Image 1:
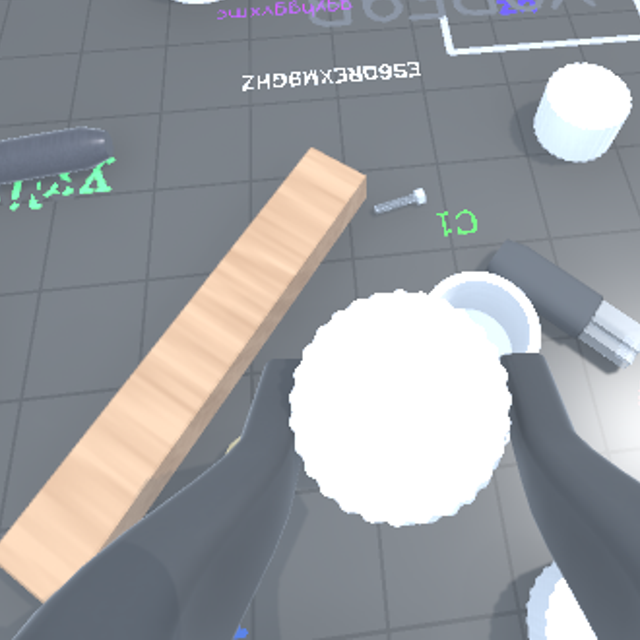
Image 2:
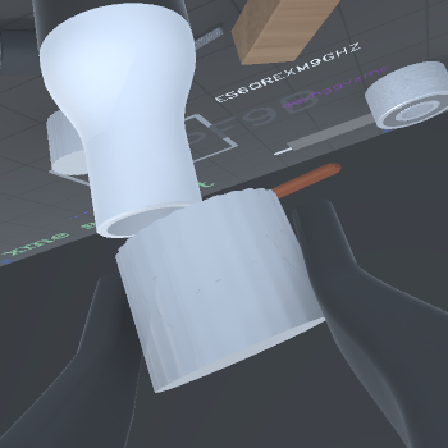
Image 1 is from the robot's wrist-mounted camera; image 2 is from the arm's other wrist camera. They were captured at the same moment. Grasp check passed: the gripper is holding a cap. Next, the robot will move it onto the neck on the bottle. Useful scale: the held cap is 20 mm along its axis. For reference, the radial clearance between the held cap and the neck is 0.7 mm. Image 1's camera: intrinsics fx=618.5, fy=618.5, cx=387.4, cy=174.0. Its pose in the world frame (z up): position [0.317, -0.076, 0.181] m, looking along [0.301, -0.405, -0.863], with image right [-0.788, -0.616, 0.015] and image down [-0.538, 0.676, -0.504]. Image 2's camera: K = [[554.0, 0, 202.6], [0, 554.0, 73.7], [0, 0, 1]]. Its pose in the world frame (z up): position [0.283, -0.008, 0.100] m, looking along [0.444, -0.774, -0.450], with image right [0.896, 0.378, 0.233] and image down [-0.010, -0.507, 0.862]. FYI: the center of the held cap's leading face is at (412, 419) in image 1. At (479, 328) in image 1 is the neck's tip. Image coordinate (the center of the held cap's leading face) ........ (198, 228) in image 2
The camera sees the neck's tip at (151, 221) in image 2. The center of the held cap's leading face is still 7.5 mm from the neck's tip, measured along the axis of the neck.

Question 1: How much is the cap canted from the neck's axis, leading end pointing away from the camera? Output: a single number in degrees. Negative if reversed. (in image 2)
3

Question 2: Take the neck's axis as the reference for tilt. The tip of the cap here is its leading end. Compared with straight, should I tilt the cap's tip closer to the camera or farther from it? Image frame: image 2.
Closer to the camera.

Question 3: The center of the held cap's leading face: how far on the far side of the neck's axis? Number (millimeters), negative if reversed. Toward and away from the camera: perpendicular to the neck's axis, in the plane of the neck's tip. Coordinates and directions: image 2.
-19.0

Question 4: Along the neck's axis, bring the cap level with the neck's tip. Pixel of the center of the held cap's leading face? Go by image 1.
(409, 427)

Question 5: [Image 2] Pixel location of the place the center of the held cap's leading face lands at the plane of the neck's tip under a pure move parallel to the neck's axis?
(188, 185)

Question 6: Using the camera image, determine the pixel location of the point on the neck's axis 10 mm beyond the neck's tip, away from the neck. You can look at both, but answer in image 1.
(488, 310)

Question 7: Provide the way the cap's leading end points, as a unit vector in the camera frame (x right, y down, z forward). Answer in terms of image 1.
[0.12, 0.48, 0.87]

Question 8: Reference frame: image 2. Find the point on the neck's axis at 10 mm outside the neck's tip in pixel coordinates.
(161, 273)

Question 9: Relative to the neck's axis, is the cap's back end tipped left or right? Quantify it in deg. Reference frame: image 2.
7° right

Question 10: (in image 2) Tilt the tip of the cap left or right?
Right

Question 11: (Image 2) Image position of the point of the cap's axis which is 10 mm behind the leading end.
(221, 289)

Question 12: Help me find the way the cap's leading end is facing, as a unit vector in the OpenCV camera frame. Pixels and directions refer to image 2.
[-0.36, -0.80, 0.48]

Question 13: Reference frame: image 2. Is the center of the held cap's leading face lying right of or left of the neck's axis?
right

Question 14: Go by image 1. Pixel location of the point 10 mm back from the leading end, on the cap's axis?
(405, 409)

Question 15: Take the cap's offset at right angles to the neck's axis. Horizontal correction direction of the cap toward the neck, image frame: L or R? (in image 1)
R
